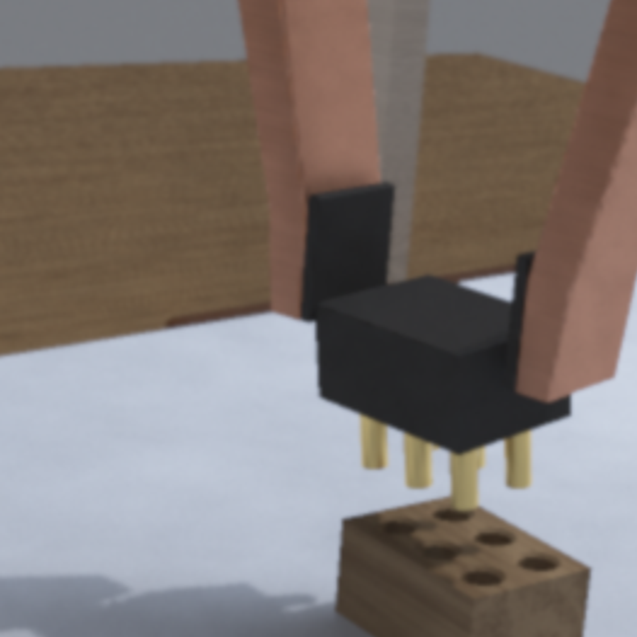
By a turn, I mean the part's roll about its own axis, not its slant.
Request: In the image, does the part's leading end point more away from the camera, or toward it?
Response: away

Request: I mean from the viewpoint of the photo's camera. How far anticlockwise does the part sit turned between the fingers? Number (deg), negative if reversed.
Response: -12

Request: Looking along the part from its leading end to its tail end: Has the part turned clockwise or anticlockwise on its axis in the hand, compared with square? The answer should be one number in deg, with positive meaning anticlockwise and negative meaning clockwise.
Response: 12

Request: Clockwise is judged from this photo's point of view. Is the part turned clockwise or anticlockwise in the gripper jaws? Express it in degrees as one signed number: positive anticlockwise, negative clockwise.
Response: -12

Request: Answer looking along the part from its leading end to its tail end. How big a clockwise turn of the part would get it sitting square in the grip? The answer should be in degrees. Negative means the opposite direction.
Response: 12
